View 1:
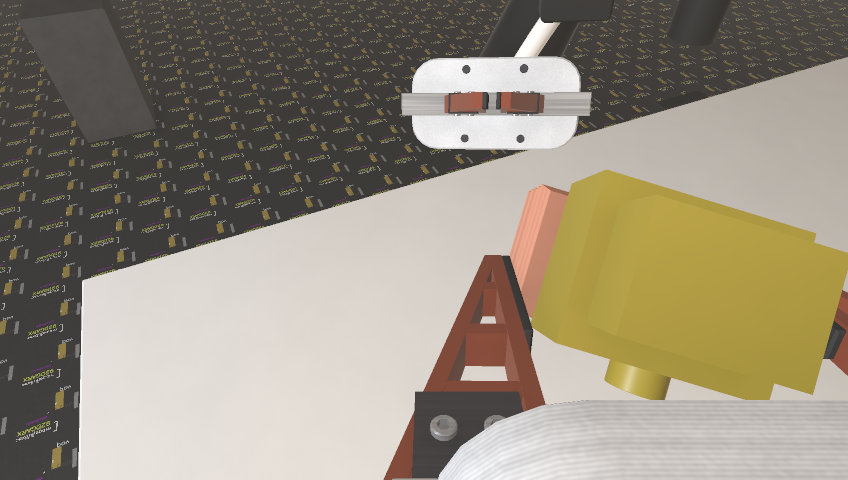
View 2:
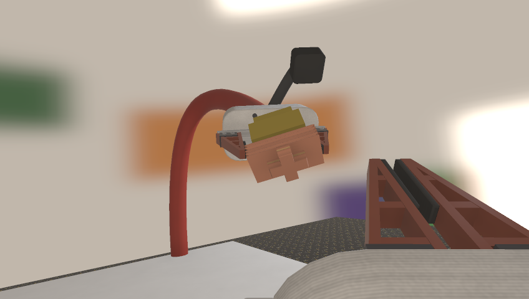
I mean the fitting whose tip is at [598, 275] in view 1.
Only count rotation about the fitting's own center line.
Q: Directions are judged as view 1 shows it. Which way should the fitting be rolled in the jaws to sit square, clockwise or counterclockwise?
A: counterclockwise

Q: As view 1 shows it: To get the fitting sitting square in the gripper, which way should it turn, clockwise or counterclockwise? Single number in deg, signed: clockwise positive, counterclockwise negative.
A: -17

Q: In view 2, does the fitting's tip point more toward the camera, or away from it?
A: toward

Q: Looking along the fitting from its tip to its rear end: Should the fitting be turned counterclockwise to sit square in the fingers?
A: no

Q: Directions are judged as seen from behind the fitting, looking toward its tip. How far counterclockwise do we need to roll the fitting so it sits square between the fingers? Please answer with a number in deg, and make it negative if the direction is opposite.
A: 17
